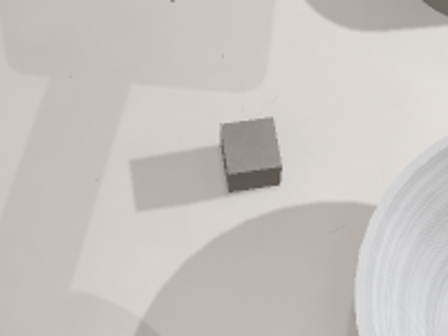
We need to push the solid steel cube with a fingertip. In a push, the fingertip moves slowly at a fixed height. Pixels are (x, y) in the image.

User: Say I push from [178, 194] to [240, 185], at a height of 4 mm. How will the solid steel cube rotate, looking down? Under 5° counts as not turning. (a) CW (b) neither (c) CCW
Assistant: c
